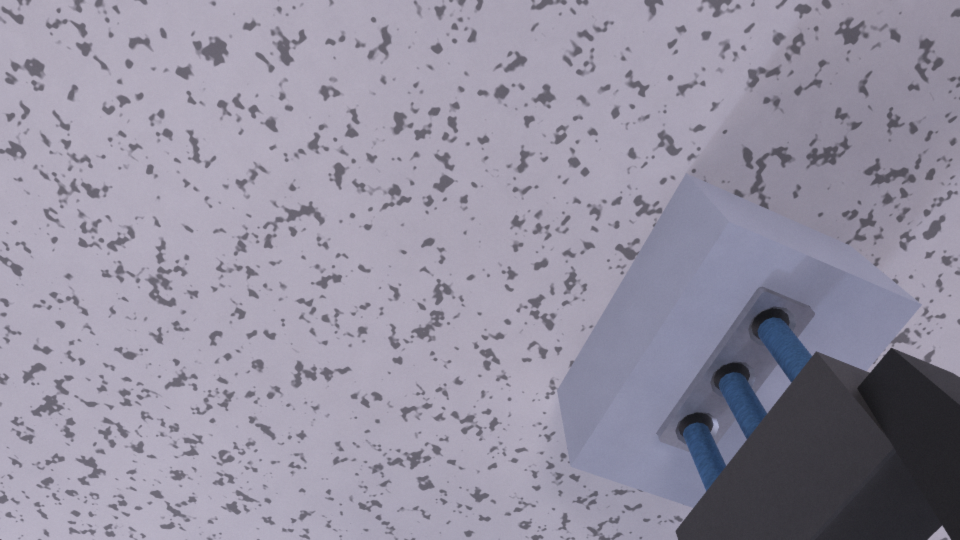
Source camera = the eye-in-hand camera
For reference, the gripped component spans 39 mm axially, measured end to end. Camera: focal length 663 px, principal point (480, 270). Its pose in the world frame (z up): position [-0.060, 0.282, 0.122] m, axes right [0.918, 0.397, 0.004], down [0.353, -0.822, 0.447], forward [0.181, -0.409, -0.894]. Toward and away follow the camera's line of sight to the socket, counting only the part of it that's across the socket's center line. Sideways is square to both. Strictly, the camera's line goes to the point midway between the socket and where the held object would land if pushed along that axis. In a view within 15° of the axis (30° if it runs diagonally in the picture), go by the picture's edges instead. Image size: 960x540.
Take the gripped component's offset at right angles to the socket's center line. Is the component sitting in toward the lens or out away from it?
in

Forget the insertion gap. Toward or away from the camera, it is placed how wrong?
Too much toward the camera

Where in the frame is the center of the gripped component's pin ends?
(732, 383)

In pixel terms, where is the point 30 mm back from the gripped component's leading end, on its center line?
(809, 517)

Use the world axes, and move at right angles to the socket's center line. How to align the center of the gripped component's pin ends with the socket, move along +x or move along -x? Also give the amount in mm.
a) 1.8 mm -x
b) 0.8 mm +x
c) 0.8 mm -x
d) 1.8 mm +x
b

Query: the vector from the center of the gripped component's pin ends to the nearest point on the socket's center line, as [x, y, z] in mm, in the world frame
[0.8, 0.0, 0.0]

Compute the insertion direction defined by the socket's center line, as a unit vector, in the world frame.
[0.00, 0.00, -1.00]

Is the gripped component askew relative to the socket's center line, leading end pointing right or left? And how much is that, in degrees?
0°

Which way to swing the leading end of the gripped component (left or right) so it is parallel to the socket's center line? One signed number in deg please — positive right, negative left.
0

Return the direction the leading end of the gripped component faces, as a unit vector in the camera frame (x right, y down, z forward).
[0.00, -0.45, 0.89]

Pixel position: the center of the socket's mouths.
(733, 380)

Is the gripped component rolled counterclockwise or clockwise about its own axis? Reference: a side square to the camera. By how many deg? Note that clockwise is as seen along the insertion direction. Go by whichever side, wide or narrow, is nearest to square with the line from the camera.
Counterclockwise, 34°

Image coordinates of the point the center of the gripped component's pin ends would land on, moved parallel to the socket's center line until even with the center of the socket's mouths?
(729, 378)

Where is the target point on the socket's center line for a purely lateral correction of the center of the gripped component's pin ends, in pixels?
(735, 385)

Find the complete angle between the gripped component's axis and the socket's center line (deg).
0°

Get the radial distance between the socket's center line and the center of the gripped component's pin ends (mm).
0.8 mm
